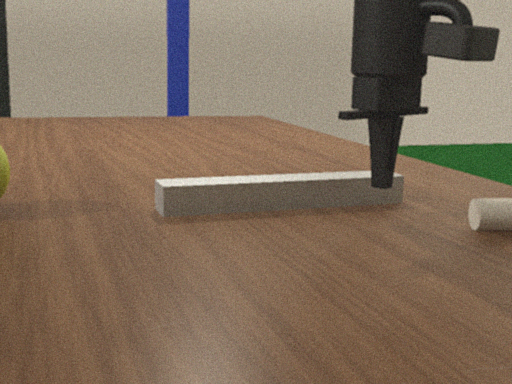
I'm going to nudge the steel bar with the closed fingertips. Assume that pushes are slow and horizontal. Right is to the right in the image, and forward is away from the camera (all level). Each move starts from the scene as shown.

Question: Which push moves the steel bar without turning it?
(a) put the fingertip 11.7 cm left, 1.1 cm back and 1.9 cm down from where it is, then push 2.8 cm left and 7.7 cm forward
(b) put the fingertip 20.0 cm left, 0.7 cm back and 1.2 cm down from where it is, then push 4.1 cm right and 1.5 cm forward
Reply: (b)
